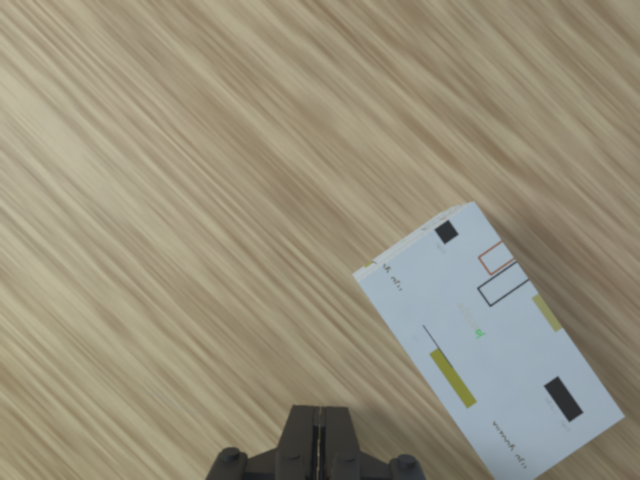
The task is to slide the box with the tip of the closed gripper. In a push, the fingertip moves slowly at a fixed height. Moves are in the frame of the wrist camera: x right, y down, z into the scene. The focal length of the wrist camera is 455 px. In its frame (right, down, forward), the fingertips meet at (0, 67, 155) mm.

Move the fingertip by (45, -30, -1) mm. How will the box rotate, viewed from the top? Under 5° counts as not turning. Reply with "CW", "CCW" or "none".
none
